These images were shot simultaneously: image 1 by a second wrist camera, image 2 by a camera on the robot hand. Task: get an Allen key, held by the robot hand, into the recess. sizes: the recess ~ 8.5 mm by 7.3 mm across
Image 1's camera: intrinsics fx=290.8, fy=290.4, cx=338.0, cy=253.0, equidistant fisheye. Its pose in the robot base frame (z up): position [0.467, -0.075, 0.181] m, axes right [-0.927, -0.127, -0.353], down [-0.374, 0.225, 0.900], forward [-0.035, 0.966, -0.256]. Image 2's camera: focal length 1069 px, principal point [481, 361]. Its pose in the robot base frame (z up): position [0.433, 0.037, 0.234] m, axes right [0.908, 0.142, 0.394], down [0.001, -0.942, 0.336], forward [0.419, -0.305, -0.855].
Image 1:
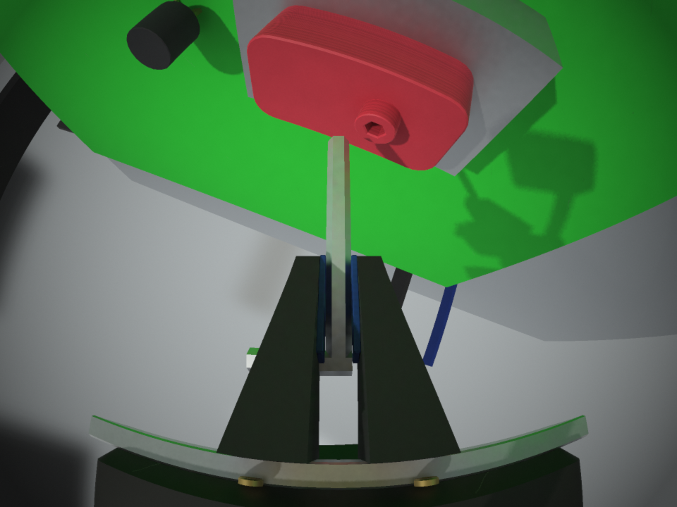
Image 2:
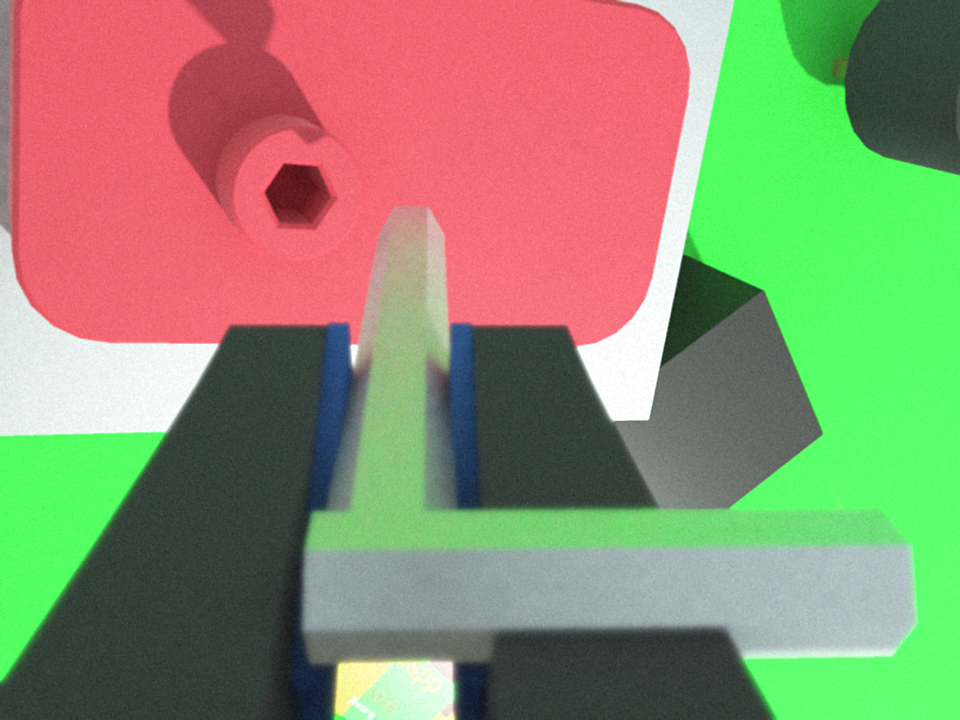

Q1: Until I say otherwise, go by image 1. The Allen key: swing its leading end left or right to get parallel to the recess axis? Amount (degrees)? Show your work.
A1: Leading end at [338, 140]
50 mm back along its center line: [338, 278]
If it were straight, that would be at [280, 267]
The difference has a component of 57.8 px right
At about 3.34 px/mm, that's 57.8 / 3.34 = 17.3 mm
Its rear end leans asin(17.3 / 50) = 20° that way, so its leading end points left
Final answer: right, 20°
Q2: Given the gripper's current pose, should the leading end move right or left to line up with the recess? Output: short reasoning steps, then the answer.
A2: Leading end at [338, 140], recess at [374, 130]
Gap along the axis ≈ 12.1 mm
Pushed straight in, it lands at [349, 118]
Its miss has a component of 27.5 px left
Scale that way ≈ 2.61 px/mm
Offset = 27.5 / 2.61 = 10.5 mm
Final answer: right
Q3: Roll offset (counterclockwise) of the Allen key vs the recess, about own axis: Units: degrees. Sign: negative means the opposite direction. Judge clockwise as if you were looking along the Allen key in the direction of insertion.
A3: +8
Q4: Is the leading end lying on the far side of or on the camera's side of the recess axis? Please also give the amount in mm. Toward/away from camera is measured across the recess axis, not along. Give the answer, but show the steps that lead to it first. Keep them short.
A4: Image 1: leading end at [338, 140], recess at [374, 130]
Image 2: leading end at [411, 232], recess at [299, 195]
Let g be the gap along the axis, d the offset away from image 1's camera, and s the offset to the right in image 1
s ≈ -10.6 mm
In image 1 it looks 8.5 mm out along the axis: 0.77 g + 0.64 d + 0.04 s = 8.5
In image 2 it looks -4.9 mm across the axis (down is positive): -0.86 d + 0.51 s = -4.9
Solving: g = 12.1 mm, d = -0.6 mm
Final answer: camera's side, 0.6 mm
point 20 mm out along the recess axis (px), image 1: [357, 169]
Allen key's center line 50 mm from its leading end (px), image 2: [399, 397]
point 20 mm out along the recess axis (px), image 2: [345, 233]
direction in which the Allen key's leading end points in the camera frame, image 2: [-0.04, -0.35, 0.93]
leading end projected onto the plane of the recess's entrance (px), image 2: [379, 210]
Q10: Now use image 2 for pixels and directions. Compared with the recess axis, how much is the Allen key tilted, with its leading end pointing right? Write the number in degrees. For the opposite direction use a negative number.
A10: +21
